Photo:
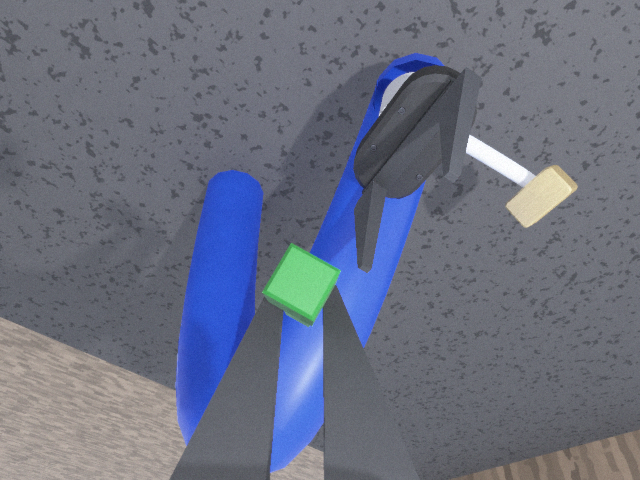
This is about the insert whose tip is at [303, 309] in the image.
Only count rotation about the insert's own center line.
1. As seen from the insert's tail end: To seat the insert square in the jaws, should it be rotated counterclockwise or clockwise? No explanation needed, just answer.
counterclockwise

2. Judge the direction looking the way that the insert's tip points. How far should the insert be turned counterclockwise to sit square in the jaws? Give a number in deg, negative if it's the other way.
+28
